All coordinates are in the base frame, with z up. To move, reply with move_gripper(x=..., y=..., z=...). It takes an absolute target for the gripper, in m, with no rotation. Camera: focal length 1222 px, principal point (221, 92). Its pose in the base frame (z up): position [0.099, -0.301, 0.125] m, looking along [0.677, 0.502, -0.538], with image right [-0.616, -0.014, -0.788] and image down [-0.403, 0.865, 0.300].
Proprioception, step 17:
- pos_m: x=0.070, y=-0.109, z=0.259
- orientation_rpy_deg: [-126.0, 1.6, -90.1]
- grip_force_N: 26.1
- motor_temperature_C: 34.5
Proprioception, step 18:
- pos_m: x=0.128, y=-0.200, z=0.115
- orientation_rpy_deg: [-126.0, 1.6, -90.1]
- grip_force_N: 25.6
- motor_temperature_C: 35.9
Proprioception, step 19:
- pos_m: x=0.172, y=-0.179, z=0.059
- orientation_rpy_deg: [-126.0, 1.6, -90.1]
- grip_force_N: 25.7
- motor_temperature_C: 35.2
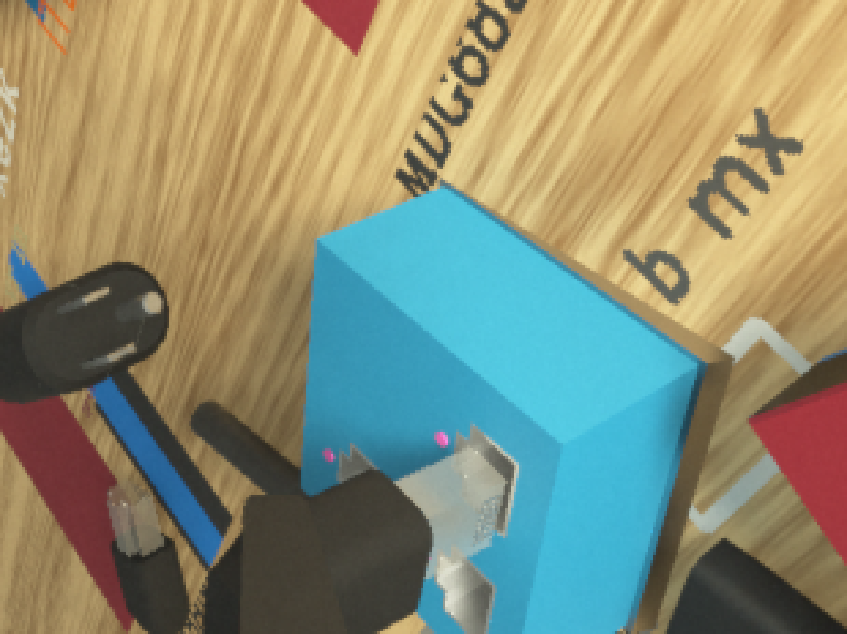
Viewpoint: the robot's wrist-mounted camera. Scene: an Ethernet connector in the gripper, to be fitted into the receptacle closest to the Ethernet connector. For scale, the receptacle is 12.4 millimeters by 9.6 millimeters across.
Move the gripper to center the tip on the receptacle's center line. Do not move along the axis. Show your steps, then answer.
Now at x=0.172, y=-0.179, z=0.059
Move by x=0.000, y=-0.003, z=0.000
x: 0.172 + 0.000 = 0.172
y: -0.179 - 0.003 = -0.182
z: 0.059 + 0.000 = 0.059
=> move_gripper(x=0.172, y=-0.182, z=0.059)
